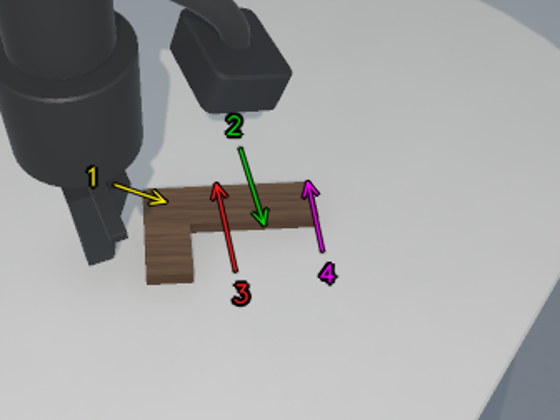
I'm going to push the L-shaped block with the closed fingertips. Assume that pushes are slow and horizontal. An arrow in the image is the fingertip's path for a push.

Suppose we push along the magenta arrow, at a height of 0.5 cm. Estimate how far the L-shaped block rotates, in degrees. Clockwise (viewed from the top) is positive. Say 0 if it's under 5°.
-25

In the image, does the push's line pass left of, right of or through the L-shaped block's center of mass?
Right of it

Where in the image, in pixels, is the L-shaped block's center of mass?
(214, 218)

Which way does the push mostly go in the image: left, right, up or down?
up

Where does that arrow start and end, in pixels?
From (322, 250) to (307, 182)
